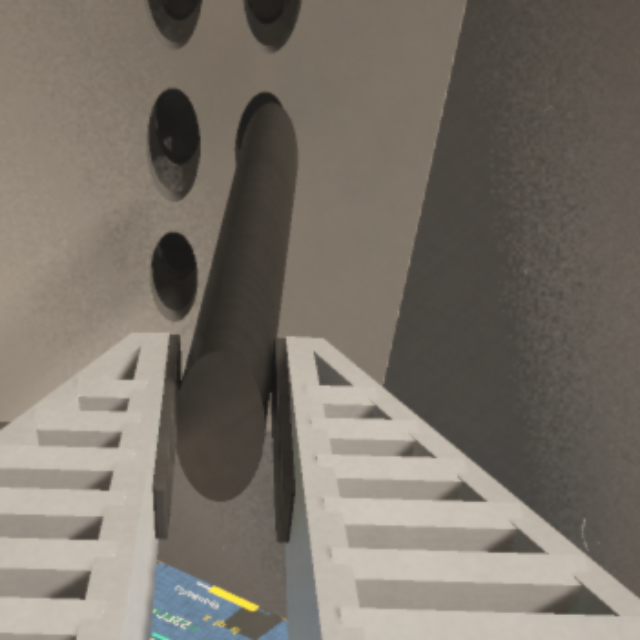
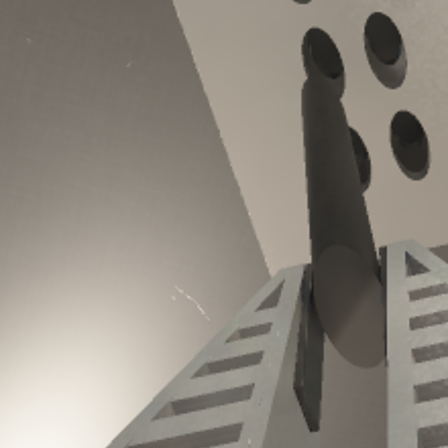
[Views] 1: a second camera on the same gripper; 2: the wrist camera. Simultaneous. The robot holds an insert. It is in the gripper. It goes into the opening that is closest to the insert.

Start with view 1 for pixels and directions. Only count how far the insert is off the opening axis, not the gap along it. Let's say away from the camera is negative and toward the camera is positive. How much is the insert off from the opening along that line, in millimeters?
+5.7 mm
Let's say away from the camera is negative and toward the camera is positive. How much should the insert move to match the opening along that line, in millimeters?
-5.7 mm
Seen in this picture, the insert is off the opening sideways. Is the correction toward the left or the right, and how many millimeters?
Toward the left, 1.1 mm
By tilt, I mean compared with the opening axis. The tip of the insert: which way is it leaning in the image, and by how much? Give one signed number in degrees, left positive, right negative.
-6°
